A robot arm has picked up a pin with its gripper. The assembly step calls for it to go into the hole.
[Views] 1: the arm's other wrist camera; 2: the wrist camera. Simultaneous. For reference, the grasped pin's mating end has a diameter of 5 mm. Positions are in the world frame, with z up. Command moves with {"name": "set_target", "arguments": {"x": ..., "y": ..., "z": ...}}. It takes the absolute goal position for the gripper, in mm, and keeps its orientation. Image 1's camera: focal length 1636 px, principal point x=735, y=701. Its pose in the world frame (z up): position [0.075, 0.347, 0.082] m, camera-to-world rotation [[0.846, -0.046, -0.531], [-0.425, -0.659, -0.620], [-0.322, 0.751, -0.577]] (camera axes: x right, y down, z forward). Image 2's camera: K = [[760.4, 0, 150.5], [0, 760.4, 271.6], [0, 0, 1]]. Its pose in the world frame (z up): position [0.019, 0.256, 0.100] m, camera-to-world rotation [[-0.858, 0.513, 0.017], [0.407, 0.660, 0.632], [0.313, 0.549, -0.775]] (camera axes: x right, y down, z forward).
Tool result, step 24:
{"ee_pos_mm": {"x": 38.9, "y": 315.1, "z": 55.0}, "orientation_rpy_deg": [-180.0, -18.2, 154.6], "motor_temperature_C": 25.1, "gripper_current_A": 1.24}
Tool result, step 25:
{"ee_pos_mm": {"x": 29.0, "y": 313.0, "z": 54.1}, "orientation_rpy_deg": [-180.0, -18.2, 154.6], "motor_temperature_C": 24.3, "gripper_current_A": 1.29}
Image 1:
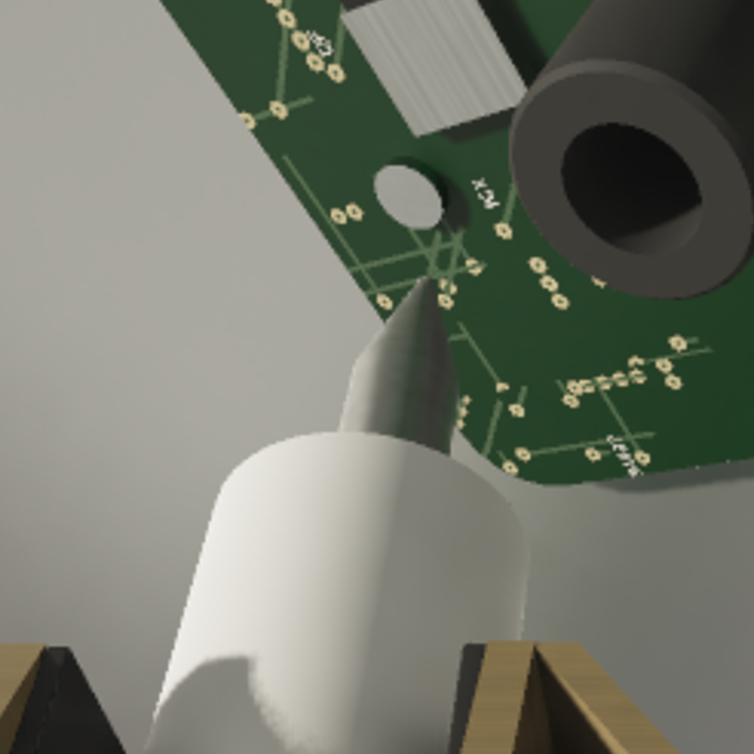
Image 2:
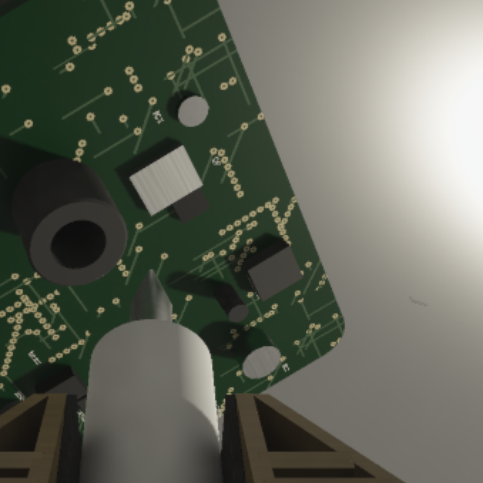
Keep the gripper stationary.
{"name": "set_target", "arguments": {"x": 29.0, "y": 313.0, "z": 54.1}}
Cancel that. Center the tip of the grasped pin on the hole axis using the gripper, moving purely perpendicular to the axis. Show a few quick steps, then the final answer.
Now at {"x": 29.0, "y": 313.0, "z": 54.1}
Move by {"x": 6.6, "y": -2.8, "z": 0.0}
x: 29.0 + 6.6 = 35.6
y: 313.0 - 2.8 = 310.2
z: 54.1 + 0.0 = 54.1
So: {"name": "set_target", "arguments": {"x": 35.6, "y": 310.2, "z": 54.1}}
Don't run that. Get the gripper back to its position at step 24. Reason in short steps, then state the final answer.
Now at {"x": 29.0, "y": 313.0, "z": 54.1}
Move by {"x": 9.9, "y": 2.1, "z": 0.9}
x: 29.0 + 9.9 = 38.9
y: 313.0 + 2.1 = 315.1
z: 54.1 + 0.9 = 55.0
So: {"name": "set_target", "arguments": {"x": 38.9, "y": 315.1, "z": 55.0}}
